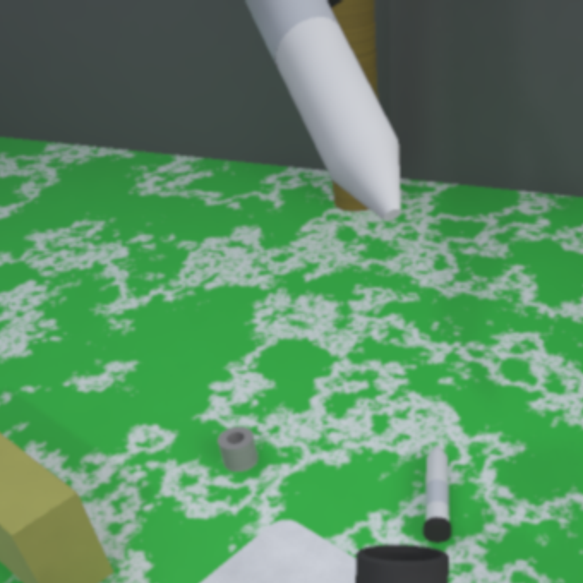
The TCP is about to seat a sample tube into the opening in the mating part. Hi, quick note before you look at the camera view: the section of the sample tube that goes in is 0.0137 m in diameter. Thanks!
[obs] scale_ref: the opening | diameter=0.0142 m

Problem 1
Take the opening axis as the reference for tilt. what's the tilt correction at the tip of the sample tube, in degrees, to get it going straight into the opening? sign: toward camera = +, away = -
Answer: -15.5°
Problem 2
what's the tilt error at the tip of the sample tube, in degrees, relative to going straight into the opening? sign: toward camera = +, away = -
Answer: +15.5°
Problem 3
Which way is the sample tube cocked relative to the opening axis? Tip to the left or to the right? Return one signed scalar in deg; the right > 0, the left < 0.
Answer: 25.8
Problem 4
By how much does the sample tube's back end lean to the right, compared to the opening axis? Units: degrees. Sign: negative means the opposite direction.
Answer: -25.8
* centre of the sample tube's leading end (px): [392, 215]
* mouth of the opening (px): [402, 552]
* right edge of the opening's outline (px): [441, 554]
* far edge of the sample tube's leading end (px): [393, 219]
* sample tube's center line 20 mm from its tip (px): [347, 125]
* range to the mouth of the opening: 13.3 cm
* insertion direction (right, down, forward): [-0.02, 1.00, 0.07]
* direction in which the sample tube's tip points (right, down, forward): [0.40, 0.89, -0.19]
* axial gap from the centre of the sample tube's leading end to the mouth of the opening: 60.6 mm
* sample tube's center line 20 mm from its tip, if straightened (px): [394, 99]
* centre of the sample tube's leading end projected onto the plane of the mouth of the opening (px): [384, 549]
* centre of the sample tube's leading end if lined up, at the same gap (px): [411, 210]
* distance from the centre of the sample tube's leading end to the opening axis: 4.4 mm
